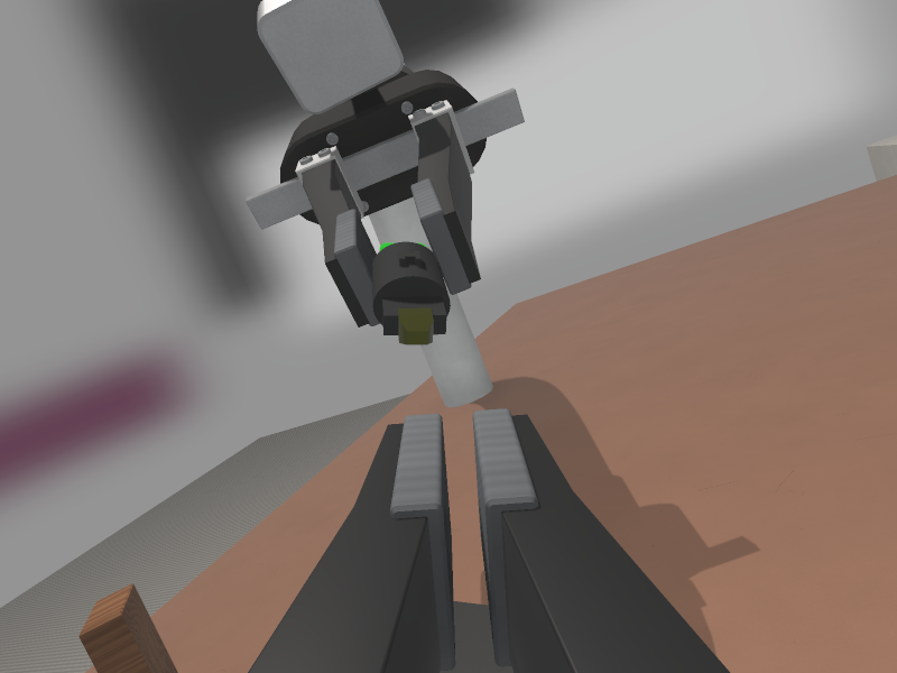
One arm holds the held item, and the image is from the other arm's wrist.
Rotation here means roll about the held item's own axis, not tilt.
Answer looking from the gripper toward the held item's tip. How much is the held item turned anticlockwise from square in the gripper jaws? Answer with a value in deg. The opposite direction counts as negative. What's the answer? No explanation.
+23
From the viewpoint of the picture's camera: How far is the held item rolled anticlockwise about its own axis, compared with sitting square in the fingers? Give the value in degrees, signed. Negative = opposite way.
-23
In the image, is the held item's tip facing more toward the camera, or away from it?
Toward
